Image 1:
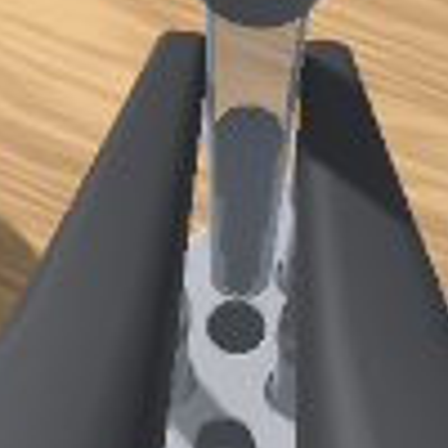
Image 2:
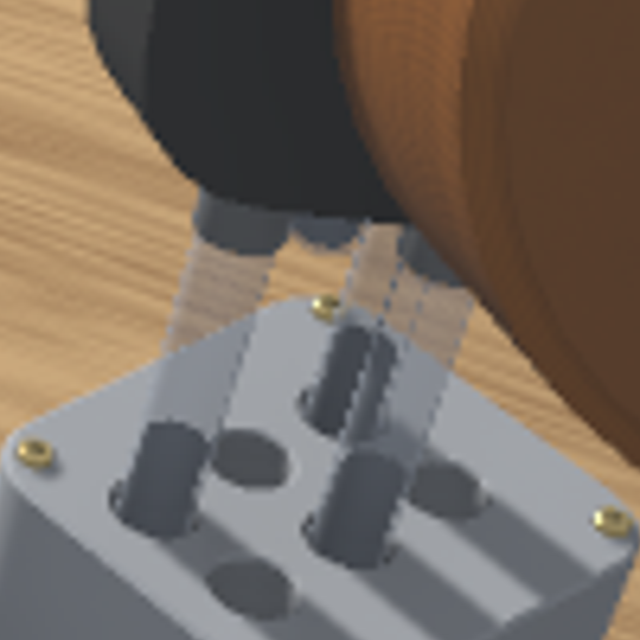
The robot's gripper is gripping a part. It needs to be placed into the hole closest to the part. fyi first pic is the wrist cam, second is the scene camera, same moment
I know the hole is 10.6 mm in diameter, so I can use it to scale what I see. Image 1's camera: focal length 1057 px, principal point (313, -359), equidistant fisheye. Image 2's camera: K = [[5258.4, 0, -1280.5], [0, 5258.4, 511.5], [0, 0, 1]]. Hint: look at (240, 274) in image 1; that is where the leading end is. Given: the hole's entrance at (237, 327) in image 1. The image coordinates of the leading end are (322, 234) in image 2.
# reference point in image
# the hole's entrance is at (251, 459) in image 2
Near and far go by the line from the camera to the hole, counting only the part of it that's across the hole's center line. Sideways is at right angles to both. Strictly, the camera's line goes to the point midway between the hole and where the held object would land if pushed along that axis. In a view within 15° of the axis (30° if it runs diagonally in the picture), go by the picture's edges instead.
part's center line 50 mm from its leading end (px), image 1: (247, 150)
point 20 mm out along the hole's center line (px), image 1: (238, 299)
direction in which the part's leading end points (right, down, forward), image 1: [-0.07, 0.78, 0.62]
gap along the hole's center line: 36 mm
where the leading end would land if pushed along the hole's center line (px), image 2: (251, 459)
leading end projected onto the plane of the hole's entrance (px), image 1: (237, 328)
